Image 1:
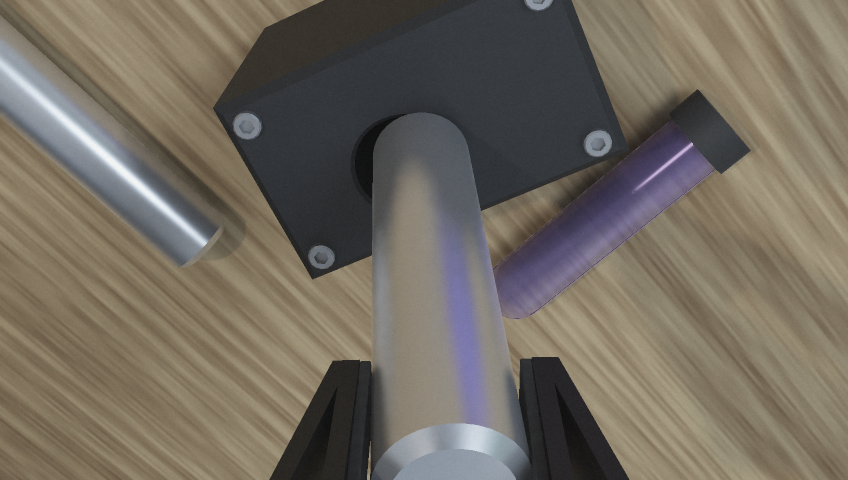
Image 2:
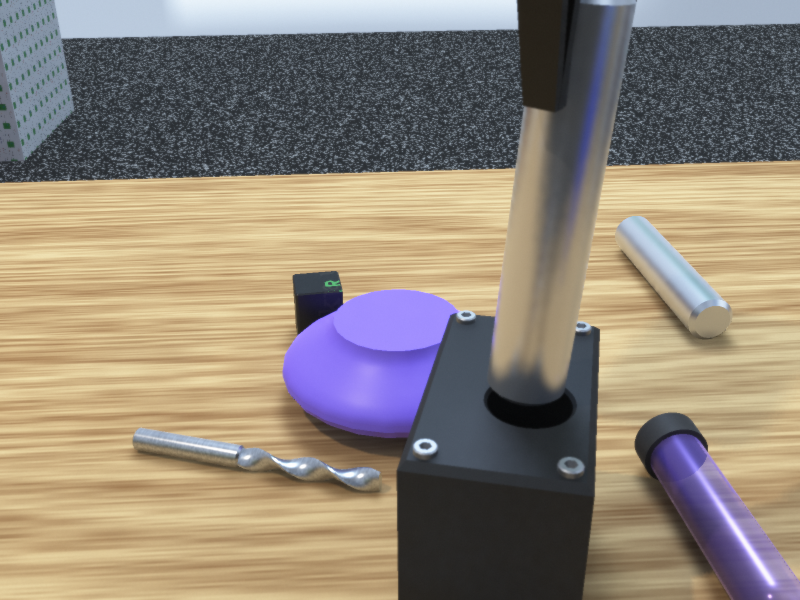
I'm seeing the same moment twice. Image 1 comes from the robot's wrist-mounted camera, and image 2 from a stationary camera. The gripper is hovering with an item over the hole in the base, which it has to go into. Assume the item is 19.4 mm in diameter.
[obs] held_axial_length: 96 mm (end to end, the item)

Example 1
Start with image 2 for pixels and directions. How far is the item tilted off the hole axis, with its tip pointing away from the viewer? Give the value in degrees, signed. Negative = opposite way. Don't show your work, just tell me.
-1

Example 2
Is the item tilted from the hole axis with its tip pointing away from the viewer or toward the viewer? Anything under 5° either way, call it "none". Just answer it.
none

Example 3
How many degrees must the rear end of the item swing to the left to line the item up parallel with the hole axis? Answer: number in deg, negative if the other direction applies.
4

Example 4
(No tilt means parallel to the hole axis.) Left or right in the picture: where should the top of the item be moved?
Left

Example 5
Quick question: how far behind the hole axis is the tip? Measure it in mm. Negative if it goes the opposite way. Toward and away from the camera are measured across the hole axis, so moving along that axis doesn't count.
4.3

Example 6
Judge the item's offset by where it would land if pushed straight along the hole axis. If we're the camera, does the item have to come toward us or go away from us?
toward us
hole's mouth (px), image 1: (405, 166)
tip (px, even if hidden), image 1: (420, 153)
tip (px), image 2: (524, 388)
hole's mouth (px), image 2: (529, 401)
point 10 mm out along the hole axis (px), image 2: (532, 366)
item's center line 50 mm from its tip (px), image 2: (554, 202)
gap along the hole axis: 0.8 mm
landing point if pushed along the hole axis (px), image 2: (524, 391)
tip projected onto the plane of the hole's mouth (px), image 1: (420, 151)
